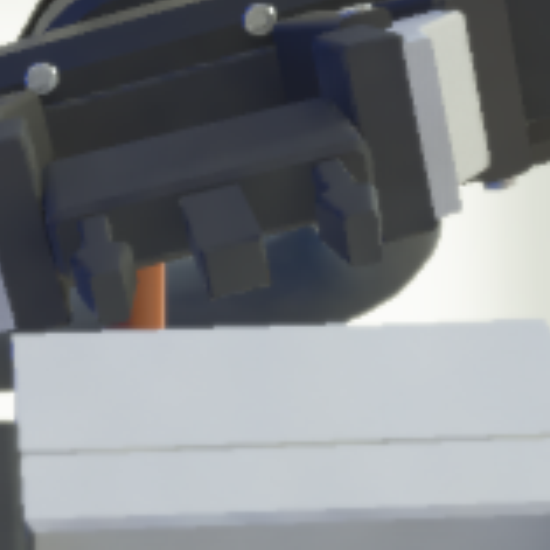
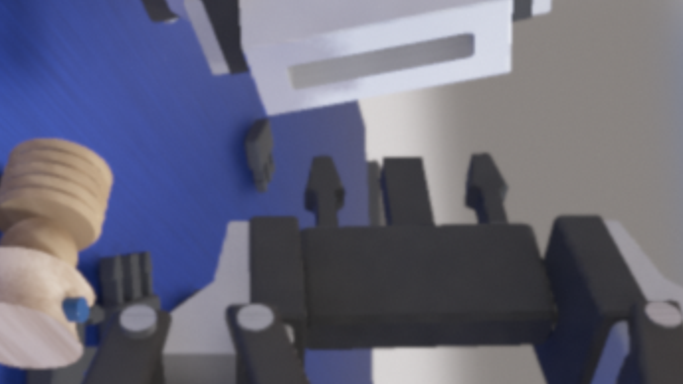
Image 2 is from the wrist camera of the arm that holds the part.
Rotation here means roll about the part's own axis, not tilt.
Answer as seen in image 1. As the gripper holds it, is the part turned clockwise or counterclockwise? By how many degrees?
clockwise, 2°

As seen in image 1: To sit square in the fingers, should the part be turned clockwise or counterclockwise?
counterclockwise
